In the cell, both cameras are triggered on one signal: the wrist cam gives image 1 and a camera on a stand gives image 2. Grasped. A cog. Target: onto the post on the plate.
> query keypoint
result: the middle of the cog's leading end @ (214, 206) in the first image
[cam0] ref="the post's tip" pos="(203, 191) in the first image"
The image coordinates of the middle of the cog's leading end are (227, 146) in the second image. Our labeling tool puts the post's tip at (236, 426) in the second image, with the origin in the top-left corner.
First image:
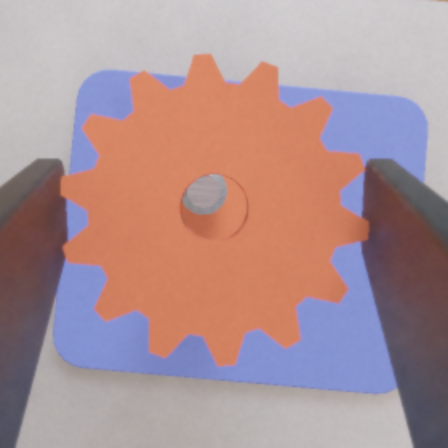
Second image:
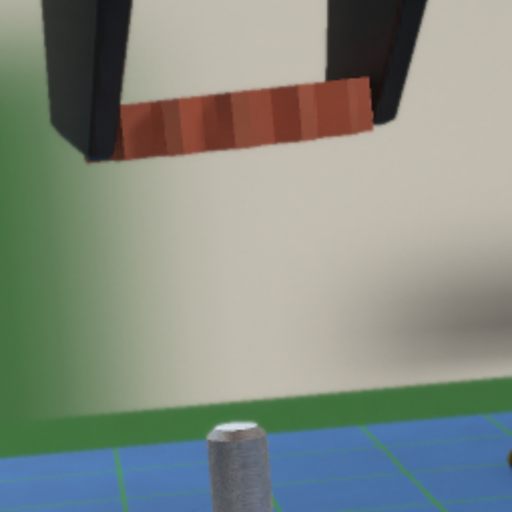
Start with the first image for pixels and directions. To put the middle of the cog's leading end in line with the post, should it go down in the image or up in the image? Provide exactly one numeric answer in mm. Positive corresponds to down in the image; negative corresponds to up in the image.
-1.9
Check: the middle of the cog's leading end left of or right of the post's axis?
right
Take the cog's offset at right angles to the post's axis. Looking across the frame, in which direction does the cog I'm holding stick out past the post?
To the right.
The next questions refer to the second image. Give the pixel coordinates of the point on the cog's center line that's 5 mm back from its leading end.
(224, 114)
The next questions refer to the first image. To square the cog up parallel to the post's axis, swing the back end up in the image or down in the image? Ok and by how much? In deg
0°
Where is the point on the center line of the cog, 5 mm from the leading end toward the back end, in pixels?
(214, 207)
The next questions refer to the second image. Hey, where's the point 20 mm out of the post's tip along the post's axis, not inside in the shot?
(226, 302)
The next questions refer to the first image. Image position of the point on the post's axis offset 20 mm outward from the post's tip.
(204, 192)
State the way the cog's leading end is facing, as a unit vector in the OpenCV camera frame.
[0.00, 0.07, 1.00]
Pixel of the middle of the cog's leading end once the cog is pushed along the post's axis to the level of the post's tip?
(210, 200)
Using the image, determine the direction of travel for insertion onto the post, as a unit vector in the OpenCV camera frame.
[-0.02, 0.06, 1.00]
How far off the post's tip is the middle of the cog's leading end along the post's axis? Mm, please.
44.3 mm
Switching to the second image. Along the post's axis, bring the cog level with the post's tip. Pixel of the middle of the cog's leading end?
(249, 426)
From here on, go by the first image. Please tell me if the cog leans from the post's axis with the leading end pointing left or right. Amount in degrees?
right, 1°
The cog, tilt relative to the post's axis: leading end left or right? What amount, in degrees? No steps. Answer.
right, 1°
